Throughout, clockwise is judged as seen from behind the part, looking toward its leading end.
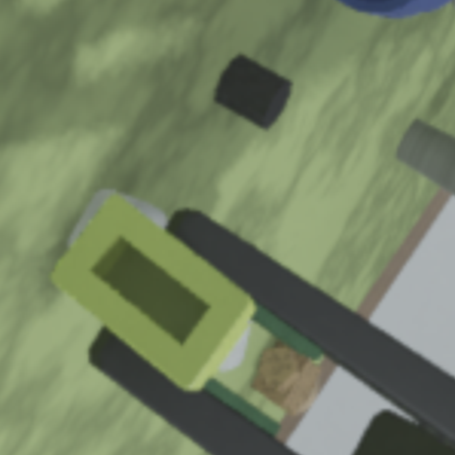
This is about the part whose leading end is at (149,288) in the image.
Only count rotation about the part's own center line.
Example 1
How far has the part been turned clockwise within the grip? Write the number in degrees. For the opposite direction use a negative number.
-5
